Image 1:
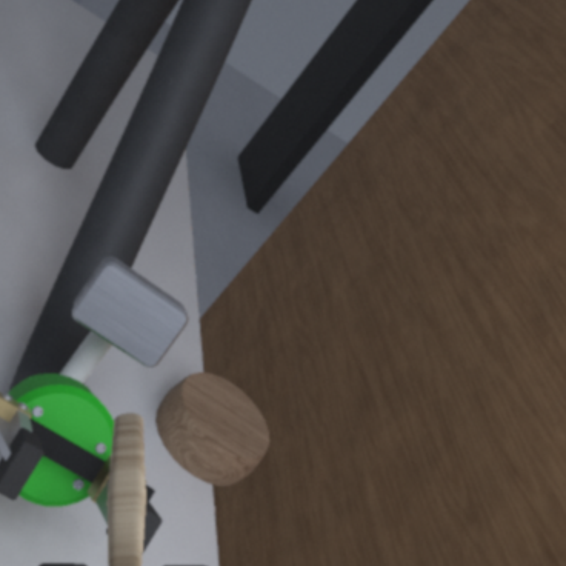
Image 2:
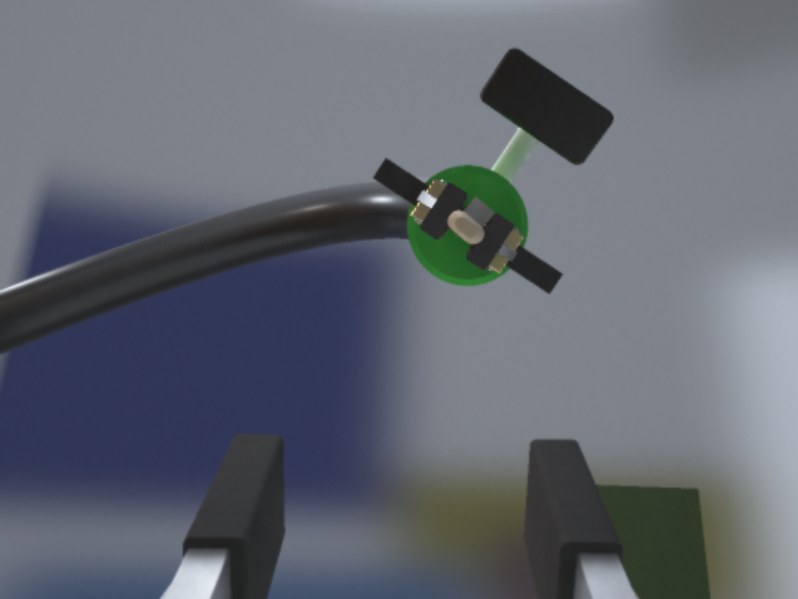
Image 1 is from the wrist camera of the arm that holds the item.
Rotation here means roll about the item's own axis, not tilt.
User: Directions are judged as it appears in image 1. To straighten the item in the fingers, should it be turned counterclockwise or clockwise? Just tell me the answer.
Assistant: Clockwise

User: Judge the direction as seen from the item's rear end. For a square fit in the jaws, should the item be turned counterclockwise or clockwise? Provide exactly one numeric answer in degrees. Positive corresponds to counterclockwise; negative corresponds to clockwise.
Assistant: -6.1
